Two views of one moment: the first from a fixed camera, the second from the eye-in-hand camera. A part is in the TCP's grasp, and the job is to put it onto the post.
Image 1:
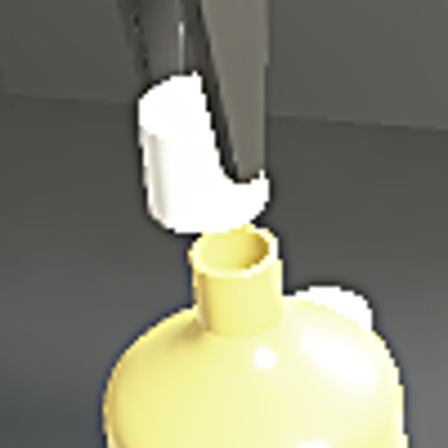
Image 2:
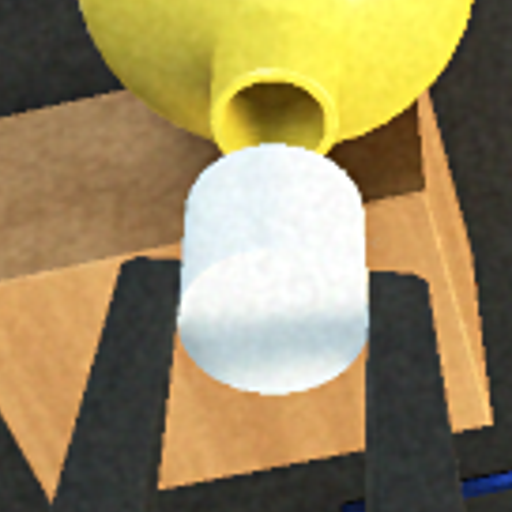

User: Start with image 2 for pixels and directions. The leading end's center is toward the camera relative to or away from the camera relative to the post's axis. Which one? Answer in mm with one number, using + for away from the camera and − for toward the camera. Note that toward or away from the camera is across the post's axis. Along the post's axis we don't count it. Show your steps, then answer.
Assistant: Image 2: leading end at (274, 215), post at (273, 124)
Image 1: leading end at (207, 200), post at (233, 250)
Let g be the gap along the axis, d the offset away from image 2's camera, and s the offset to the right in image 2
s ≈ 0.2 mm
In image 2 it looks 9.6 mm out along the axis: 0.58 g + 0.81 d = 9.6
In image 1 it looks 8.2 mm out along the axis: 0.81 g - 0.28 d - 0.52 s = 8.2
Solving: g = 11.5 mm, d = 3.6 mm
Final answer: 3.6
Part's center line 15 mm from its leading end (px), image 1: (199, 120)
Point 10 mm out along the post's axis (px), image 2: (272, 180)
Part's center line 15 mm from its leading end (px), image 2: (273, 309)
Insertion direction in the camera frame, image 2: [-0.04, -0.66, 0.75]
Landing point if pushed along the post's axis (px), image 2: (275, 150)
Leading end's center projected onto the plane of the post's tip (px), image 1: (215, 259)
